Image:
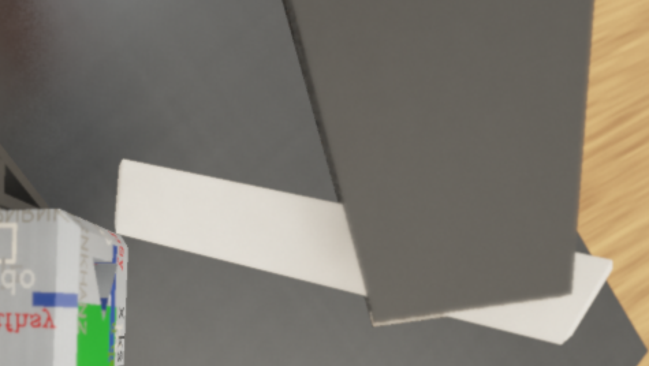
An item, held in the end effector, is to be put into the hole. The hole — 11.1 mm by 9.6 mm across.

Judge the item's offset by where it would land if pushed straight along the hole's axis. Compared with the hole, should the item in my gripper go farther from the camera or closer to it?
It should go farther from the camera.

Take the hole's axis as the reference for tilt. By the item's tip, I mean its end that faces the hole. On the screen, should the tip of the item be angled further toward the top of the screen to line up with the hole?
No

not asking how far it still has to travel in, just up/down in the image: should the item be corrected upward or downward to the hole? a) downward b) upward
a

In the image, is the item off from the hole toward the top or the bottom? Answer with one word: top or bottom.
top

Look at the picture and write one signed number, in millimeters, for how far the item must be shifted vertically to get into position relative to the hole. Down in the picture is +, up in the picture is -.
+13.1 mm
